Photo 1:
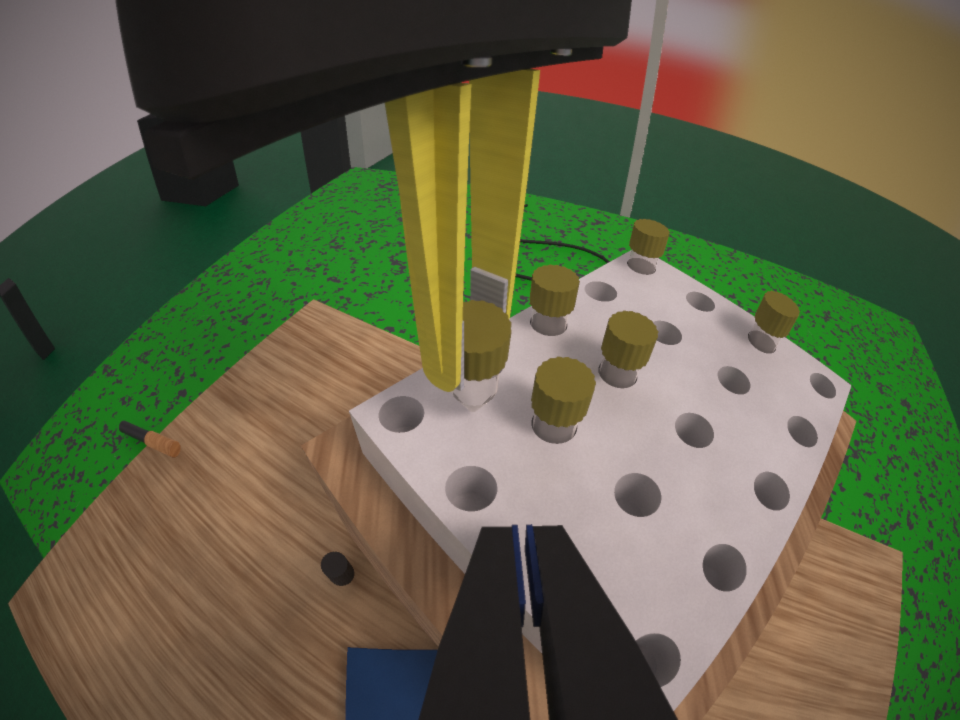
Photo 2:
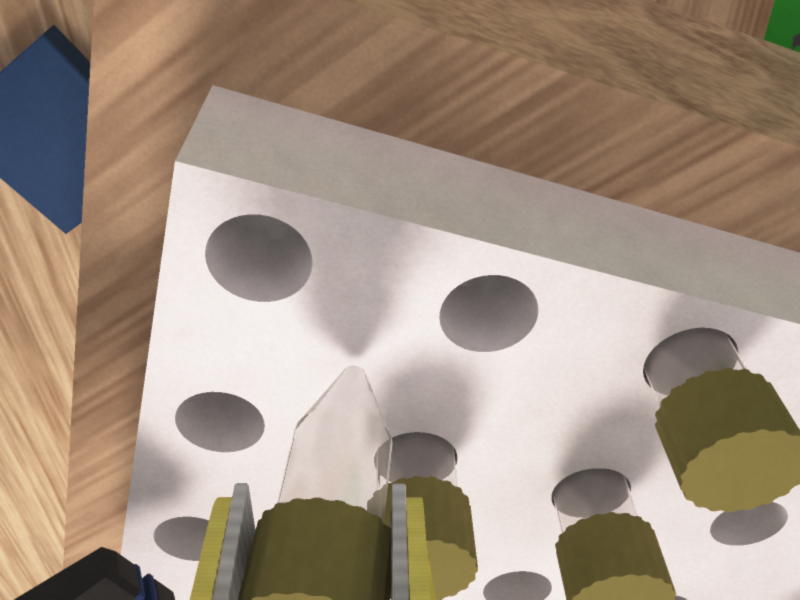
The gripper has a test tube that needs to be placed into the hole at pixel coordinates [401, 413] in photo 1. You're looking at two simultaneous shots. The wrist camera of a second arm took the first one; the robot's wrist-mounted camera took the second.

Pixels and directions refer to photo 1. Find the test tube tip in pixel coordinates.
[473, 407]
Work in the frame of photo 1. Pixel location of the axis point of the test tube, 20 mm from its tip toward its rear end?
[474, 376]
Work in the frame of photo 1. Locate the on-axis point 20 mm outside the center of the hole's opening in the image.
[395, 378]
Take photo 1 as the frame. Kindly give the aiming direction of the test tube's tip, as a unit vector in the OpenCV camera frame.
[-0.03, 0.60, 0.80]
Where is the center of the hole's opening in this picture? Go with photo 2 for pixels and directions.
[259, 260]
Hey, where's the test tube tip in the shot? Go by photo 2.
[354, 373]
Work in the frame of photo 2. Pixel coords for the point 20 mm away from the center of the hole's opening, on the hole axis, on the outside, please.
[240, 339]
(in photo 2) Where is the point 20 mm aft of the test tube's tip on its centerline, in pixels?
[338, 465]
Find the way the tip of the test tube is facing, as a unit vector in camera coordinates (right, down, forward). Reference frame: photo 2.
[0.08, -0.67, 0.74]
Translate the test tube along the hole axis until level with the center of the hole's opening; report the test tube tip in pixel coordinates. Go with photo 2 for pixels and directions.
[355, 360]
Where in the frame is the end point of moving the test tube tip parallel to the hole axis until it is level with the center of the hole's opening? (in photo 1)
[472, 413]
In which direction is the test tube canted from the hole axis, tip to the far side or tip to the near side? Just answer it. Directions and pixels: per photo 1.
far side
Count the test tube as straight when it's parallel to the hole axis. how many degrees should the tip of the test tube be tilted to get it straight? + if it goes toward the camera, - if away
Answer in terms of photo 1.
+8°
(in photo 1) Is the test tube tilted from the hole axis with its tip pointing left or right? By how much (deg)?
0 degrees
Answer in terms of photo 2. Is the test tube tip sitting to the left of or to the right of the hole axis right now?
right
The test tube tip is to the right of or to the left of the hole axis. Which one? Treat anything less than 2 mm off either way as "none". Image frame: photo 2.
right
